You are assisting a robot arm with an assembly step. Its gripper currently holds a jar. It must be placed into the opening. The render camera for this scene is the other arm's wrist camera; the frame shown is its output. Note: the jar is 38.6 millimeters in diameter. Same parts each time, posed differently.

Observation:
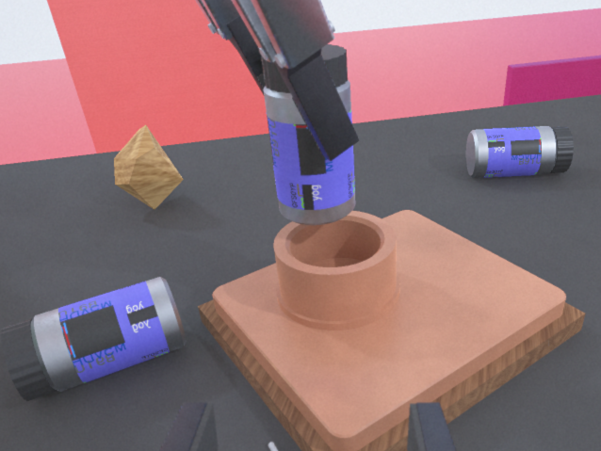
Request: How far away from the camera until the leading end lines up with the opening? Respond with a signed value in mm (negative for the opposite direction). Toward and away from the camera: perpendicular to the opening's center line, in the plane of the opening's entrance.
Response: -14.2
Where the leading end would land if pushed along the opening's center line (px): (319, 226)
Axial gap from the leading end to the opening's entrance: 10.4 mm

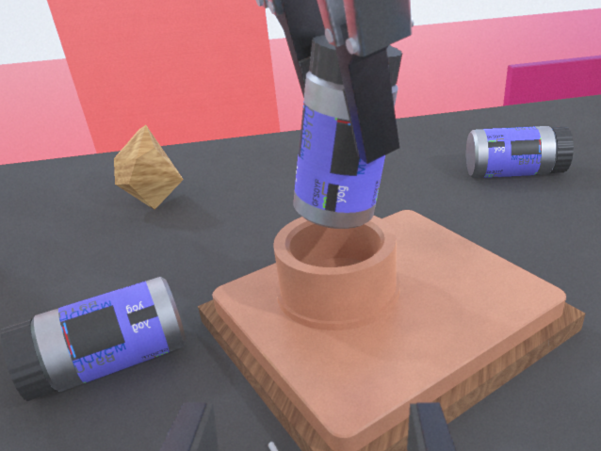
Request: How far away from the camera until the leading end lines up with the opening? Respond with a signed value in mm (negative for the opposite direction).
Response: 0.4
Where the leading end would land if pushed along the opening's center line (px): (335, 239)
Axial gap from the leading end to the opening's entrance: 16.1 mm

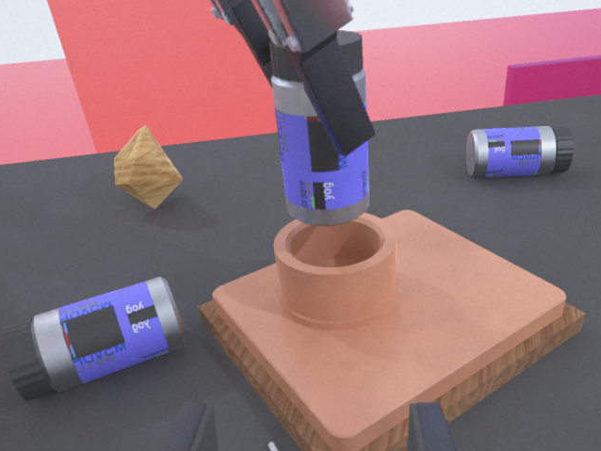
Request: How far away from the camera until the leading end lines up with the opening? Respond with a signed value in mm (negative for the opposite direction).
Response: 2.4
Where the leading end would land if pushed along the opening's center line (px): (331, 242)
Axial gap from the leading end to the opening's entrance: 18.8 mm

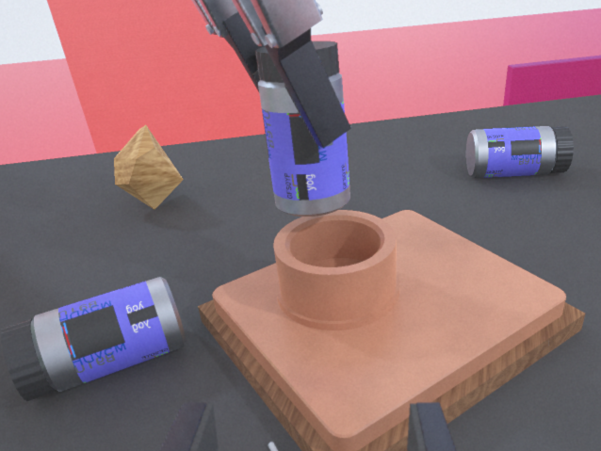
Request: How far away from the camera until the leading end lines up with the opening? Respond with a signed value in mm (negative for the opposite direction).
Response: -19.0
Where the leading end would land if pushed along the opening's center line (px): (315, 221)
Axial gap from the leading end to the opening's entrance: 11.3 mm

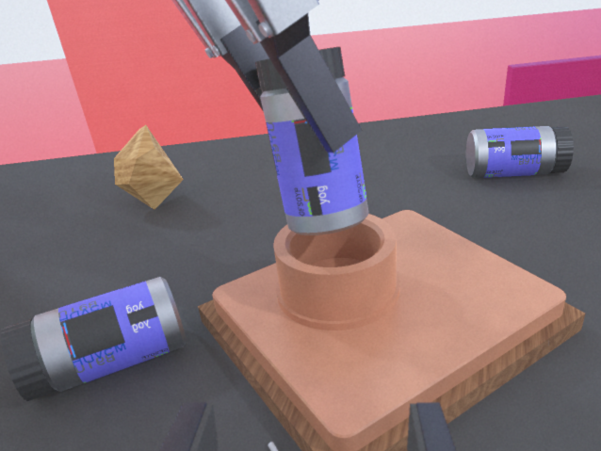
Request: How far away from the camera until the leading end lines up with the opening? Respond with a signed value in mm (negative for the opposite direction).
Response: 6.1
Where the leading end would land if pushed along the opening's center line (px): (330, 246)
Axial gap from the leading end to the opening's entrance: 13.0 mm

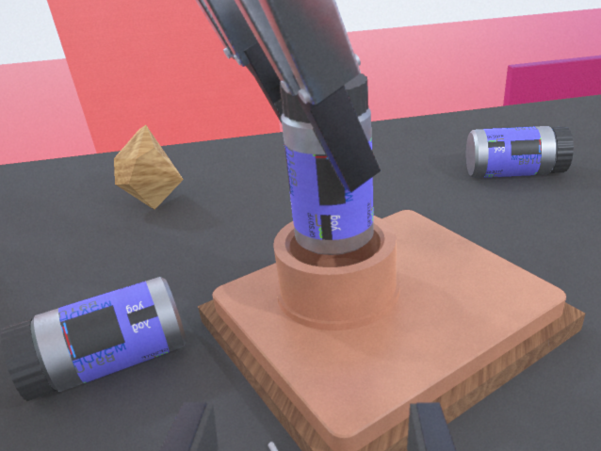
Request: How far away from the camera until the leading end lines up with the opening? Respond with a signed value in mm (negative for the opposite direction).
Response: 0.0
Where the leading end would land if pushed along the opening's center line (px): (334, 239)
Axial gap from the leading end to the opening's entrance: 2.0 mm

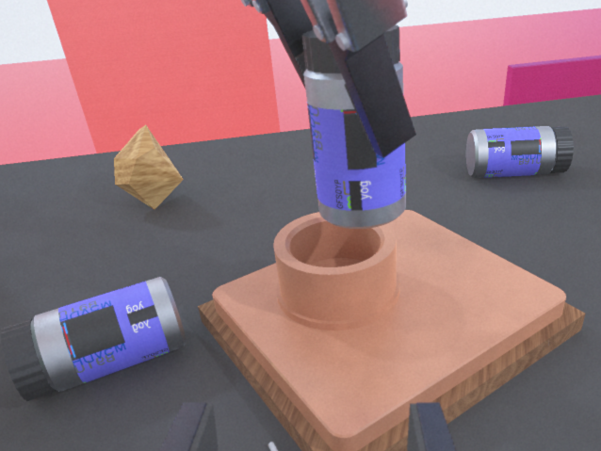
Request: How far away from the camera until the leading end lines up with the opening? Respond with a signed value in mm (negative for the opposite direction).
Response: 14.6
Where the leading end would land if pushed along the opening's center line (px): (364, 253)
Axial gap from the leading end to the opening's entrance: 22.7 mm

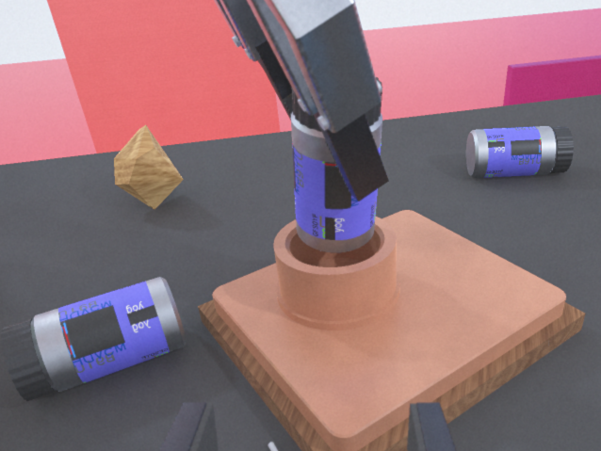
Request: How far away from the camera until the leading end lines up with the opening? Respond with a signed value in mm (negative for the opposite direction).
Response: -3.9
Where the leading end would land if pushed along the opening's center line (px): (335, 235)
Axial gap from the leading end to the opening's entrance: 2.9 mm
